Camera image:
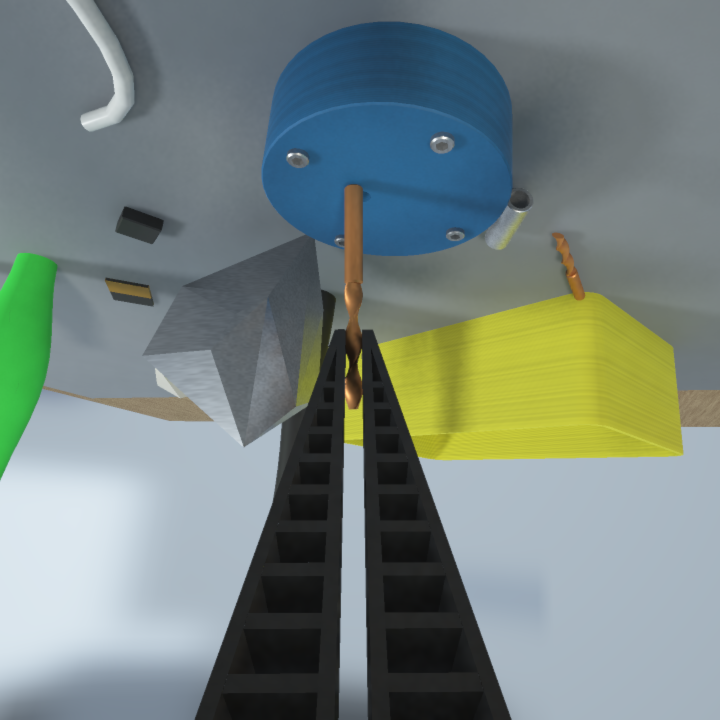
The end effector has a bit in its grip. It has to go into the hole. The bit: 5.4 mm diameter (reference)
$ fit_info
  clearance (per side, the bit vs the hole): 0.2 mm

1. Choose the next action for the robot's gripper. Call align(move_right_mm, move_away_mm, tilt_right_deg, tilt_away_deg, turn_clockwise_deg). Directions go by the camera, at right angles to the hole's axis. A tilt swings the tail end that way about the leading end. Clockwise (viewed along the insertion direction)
align(2.5, 6.6, -5, -9, 0)
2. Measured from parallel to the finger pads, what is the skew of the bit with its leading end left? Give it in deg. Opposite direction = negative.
0
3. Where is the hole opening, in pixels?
[361, 196]
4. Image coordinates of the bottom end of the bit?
[353, 187]
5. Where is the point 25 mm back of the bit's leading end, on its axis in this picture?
[353, 269]
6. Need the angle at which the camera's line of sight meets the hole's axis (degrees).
56 degrees
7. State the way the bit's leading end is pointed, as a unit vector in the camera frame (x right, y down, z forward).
[0.00, -0.99, 0.12]
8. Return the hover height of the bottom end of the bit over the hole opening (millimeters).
2 mm
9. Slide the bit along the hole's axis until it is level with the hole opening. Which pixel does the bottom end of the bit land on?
[354, 182]
